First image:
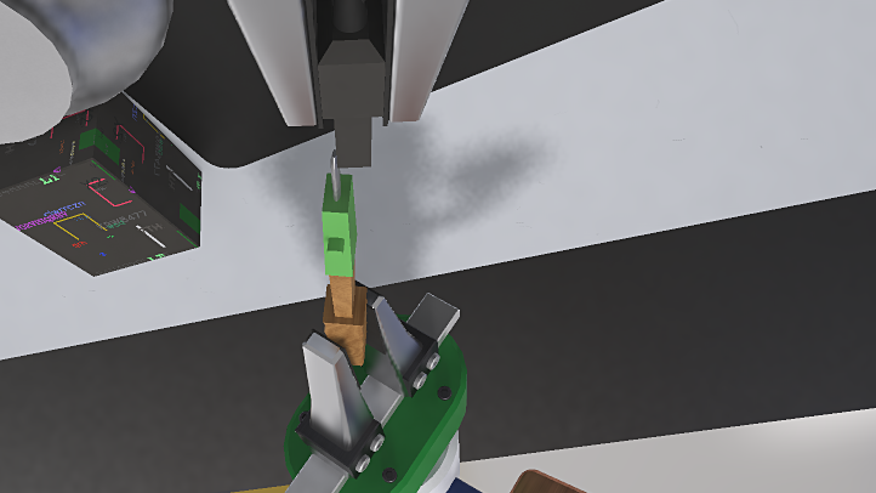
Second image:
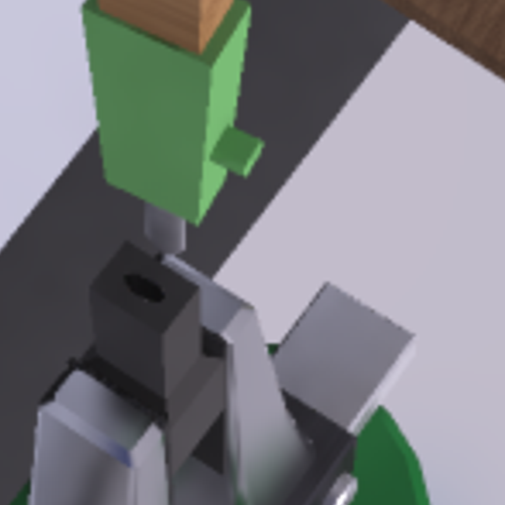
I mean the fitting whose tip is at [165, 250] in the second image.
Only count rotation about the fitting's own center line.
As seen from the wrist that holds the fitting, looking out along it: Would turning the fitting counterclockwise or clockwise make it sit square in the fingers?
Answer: Counterclockwise
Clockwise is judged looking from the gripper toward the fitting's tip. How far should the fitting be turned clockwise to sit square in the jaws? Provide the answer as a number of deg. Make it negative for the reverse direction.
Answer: -30
